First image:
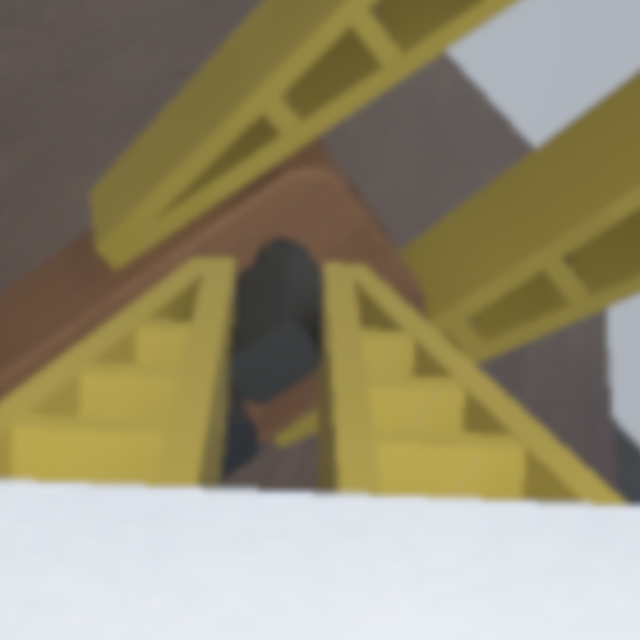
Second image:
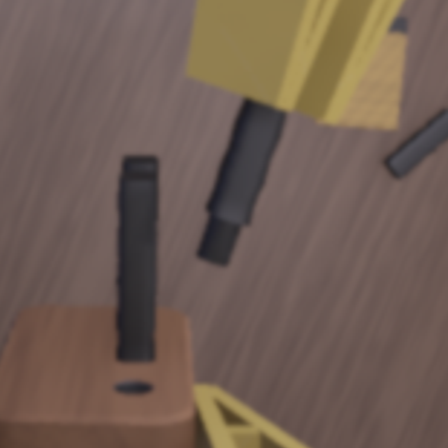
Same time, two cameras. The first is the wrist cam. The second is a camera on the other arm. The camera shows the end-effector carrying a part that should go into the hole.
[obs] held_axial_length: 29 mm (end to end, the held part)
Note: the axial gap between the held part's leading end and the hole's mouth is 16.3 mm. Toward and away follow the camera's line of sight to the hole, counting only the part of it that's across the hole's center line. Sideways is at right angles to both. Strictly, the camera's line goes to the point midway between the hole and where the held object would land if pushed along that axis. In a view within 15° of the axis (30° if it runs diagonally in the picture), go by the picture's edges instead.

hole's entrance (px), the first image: [278, 259]
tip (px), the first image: [279, 263]
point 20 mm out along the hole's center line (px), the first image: [323, 358]
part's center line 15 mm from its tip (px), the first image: [276, 311]
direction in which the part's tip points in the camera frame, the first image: [-0.03, -0.15, 0.99]
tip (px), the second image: [211, 261]
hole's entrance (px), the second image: [133, 387]
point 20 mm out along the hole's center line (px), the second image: [136, 224]
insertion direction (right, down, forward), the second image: [-0.02, 0.97, 0.25]
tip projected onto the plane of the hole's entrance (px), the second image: [207, 394]
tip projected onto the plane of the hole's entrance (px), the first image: [244, 189]
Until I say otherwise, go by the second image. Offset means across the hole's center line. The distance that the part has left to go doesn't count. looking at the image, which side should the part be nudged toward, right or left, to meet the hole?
left
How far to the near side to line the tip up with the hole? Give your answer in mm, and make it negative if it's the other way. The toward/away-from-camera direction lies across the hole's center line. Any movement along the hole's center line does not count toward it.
-2
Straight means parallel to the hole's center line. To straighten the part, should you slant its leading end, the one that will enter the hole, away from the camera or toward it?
away
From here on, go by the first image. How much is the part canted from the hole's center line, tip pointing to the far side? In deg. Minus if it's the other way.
+16
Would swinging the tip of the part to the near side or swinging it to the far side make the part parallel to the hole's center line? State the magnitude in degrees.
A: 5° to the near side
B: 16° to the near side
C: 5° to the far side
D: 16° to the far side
B
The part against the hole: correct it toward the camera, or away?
away
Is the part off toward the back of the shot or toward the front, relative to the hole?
Toward the front
